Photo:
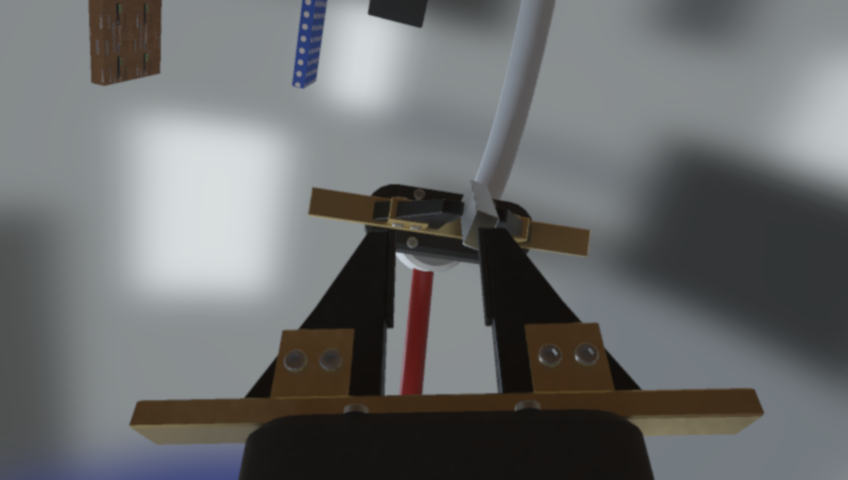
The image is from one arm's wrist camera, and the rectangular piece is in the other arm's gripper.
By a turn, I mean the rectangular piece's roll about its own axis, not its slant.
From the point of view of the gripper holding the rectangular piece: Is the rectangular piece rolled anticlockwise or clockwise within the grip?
Anticlockwise

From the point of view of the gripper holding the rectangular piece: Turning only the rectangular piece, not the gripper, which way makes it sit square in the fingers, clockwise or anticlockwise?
Clockwise

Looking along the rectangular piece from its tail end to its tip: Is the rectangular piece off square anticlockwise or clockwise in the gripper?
Anticlockwise

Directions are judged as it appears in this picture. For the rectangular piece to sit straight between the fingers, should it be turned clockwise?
No
